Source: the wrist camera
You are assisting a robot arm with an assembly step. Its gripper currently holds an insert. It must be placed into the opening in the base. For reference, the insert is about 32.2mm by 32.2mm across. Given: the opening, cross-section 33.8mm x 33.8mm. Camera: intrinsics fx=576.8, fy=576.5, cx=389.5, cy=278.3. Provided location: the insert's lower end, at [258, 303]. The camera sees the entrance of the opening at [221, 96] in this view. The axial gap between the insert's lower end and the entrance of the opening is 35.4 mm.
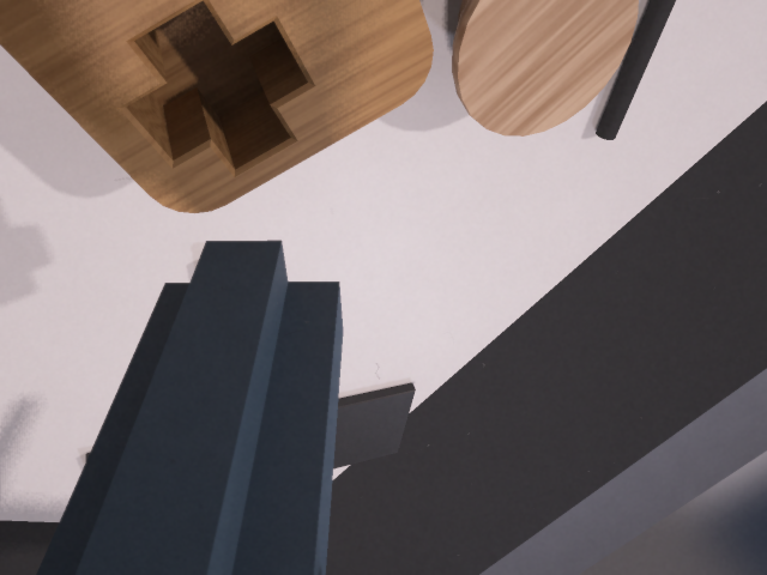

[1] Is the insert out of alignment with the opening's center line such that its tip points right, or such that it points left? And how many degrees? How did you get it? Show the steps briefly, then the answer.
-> Tip at [258, 303]
30 mm back along its center line: [226, 436]
If it were straight, that would be at [295, 435]
The difference has a component of 65.3 px left
At about 6.63 px/mm, that's 65.3 / 6.63 = 9.8 mm
Its back end leans asin(9.8 / 30) = 19° that way, so its tip points right
Answer: right, 19°
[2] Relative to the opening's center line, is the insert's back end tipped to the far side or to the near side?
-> near side
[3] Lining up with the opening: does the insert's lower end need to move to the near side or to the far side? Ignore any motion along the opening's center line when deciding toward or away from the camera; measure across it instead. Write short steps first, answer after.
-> Tip at [258, 303], opening at [221, 96]
Gap along the axis ≈ 35.4 mm
Pushed straight in, it lands at [229, 198]
Its miss has a component of 100.5 px to the far side
Scale that way ≈ 4.04 px/mm
Offset = 100.5 / 4.04 = 24.9 mm
Answer: near side
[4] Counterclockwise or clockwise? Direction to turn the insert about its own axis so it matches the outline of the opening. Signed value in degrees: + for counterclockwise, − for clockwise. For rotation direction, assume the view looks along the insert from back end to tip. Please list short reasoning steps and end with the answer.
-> Across its tip, its midline runs from [181, 304] to [335, 303]
Matched to the opening, that would run from [194, 325] to [327, 280]
So it's rolled about 23° clockwise
Answer: 23
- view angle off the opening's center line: 27°
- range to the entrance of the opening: 12.8 cm
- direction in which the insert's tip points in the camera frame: [-0.01, -0.65, 0.76]
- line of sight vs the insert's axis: 44°
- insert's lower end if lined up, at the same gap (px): [253, 196]
